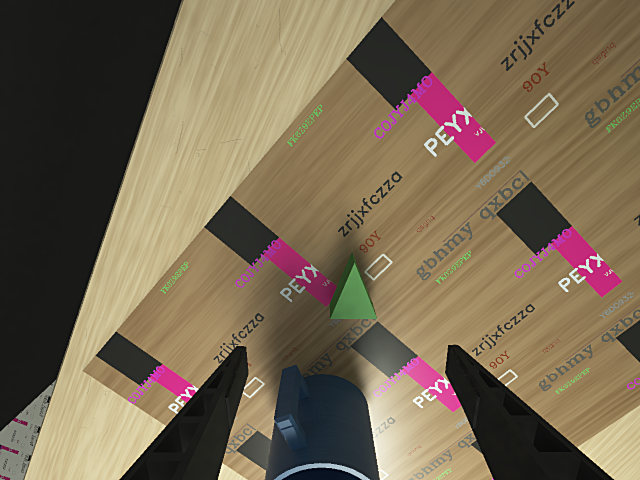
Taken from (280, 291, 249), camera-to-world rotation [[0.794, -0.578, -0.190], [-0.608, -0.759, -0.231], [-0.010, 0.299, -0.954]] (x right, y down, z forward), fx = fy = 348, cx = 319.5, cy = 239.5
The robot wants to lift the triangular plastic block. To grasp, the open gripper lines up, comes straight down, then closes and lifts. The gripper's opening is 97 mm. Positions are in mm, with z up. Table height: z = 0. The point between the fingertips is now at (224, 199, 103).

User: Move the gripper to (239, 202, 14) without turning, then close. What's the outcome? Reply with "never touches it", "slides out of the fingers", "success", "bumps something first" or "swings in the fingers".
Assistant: success

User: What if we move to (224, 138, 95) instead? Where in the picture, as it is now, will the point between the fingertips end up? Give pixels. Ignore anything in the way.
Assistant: (410, 424)

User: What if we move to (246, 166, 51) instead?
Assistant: (399, 325)

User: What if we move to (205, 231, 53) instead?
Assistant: (286, 289)

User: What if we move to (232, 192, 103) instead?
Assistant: (369, 361)

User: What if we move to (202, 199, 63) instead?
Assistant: (313, 336)

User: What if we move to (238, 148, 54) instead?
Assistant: (406, 354)

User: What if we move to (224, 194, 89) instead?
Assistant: (350, 349)

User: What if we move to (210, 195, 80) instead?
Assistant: (328, 351)
